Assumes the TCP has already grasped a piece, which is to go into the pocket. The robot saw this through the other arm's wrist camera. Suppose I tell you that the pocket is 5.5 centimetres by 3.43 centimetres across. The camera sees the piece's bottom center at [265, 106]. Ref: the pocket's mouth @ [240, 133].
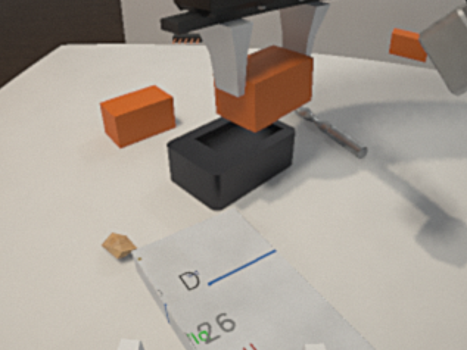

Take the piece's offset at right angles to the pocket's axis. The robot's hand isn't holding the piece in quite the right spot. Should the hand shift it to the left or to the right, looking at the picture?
It should shift it to the left.
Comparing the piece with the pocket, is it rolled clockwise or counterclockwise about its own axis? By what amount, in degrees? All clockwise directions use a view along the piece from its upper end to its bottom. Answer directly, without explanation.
0.0°
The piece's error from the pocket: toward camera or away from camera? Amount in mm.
Toward camera, 16.0 mm.
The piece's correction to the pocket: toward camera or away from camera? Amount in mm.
Away from camera, 16.0 mm.
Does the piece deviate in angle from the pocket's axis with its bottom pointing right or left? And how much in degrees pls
right, 2.3°
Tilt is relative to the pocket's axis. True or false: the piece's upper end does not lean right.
true
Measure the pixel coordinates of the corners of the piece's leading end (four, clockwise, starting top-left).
[216, 113], [273, 85], [311, 100], [255, 132]
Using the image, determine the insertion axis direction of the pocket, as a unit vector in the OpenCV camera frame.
[0.02, 0.79, 0.61]
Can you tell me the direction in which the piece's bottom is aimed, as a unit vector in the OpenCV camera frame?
[0.06, 0.78, 0.62]
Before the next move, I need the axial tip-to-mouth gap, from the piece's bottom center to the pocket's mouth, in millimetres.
29.8 mm
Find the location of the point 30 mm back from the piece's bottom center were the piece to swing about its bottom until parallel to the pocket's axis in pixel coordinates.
[267, 62]
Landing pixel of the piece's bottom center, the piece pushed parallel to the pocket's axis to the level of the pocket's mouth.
[263, 146]
